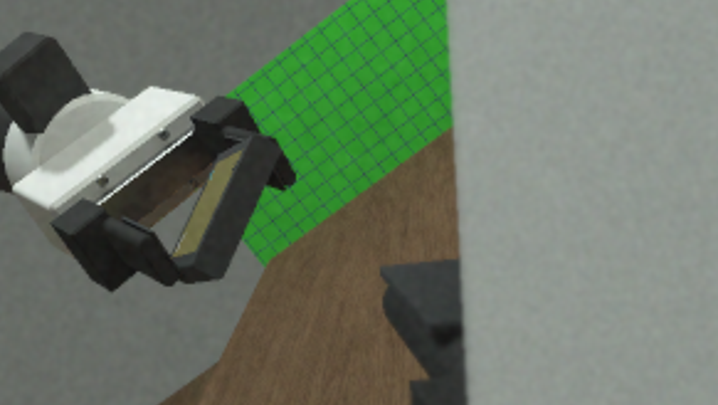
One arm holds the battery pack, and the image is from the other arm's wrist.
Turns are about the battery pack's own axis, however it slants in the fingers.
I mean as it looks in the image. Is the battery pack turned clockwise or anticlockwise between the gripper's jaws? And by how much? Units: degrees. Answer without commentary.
anticlockwise, 25°

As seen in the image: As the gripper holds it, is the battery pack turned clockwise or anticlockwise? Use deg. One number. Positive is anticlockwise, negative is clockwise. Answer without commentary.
25

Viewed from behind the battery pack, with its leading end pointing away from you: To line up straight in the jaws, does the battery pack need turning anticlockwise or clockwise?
anticlockwise
